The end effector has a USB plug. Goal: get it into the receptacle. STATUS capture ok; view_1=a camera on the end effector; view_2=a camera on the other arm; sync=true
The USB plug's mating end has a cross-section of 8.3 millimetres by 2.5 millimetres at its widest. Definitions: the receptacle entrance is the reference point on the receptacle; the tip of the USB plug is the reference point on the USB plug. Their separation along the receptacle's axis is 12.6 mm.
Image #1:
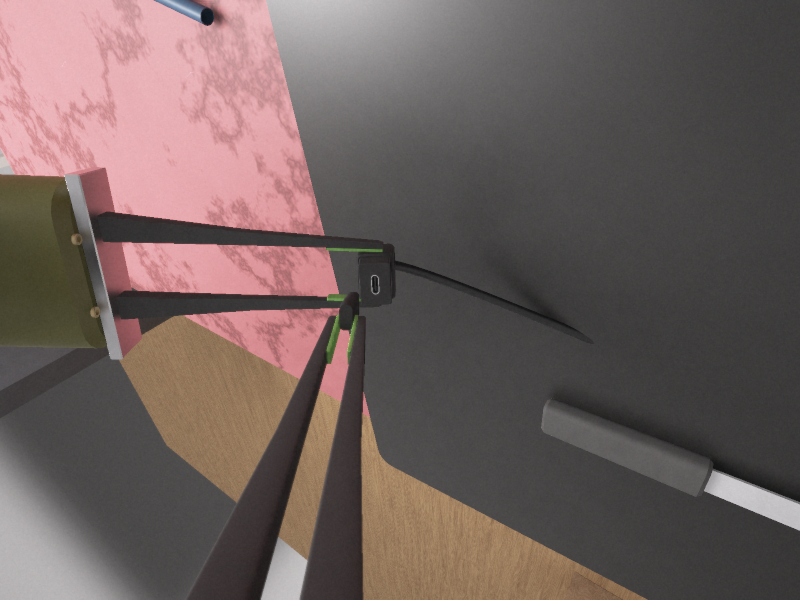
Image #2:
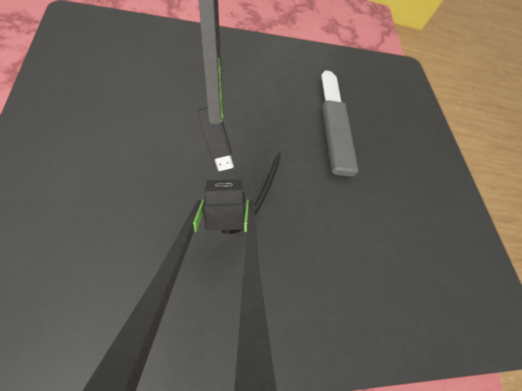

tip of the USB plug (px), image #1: [355, 301]
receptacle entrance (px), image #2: [223, 184]
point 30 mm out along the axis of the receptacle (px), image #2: [220, 130]
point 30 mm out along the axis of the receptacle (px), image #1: [370, 314]
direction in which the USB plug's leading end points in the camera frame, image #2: [0.23, 0.86, 0.46]
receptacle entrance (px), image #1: [375, 284]
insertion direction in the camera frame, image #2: [0.00, 0.89, 0.46]
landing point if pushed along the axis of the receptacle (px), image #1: [358, 289]

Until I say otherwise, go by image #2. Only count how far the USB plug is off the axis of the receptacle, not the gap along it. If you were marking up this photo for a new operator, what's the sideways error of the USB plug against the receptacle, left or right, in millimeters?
Right, 2 mm

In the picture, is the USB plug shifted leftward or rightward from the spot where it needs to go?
It's shifted rightward.

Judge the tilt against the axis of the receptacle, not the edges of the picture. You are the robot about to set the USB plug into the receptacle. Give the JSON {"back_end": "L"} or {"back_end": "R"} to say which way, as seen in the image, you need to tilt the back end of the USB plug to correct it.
{"back_end": "R"}
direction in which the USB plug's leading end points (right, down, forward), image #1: [0.02, -0.18, 0.98]
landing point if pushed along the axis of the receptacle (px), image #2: [227, 191]
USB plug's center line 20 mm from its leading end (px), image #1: [349, 311]

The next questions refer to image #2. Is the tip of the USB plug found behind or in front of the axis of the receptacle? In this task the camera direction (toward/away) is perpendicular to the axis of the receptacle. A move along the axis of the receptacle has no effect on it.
in front

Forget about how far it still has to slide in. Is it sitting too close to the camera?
Yes
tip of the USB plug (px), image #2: [226, 168]
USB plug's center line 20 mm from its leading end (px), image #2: [213, 130]

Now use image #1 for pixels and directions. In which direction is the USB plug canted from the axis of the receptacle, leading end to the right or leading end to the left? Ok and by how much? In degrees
3° right

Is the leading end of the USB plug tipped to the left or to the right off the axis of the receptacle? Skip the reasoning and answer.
right
